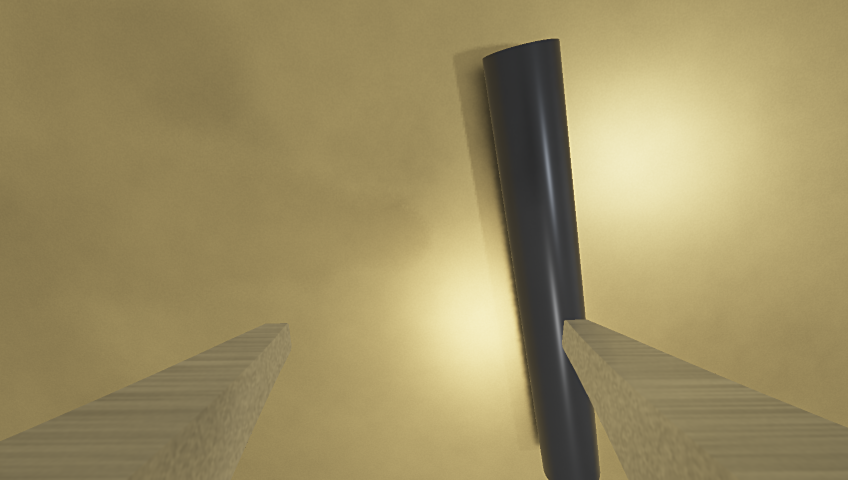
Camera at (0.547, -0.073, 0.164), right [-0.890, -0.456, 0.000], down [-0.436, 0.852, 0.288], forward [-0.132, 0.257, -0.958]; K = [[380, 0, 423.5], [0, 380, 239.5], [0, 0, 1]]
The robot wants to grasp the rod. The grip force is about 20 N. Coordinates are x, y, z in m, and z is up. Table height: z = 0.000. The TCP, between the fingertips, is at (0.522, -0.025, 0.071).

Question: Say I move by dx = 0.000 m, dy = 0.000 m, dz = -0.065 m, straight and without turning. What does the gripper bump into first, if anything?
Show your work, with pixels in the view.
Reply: Path of the gripper's tip: (426, 333) to (425, 256)
Height above the table: 0.071 m to 0.006 m
After 0.047 m, a finger hits the rod at (537, 260).
Answer: The rod
